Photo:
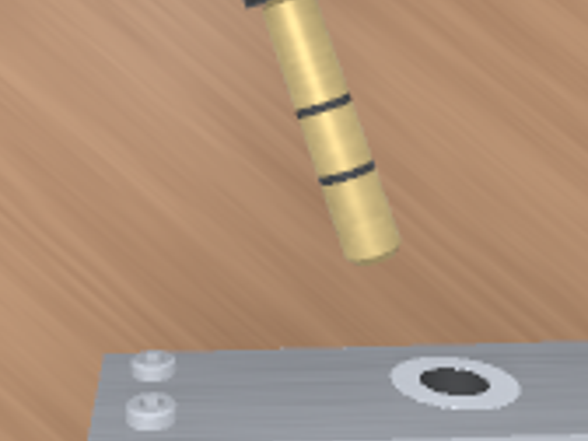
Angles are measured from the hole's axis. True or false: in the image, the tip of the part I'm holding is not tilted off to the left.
True
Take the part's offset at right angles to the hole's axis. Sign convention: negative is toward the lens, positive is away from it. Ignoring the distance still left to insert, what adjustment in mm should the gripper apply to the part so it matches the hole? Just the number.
-4.4
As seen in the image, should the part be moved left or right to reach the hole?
Right
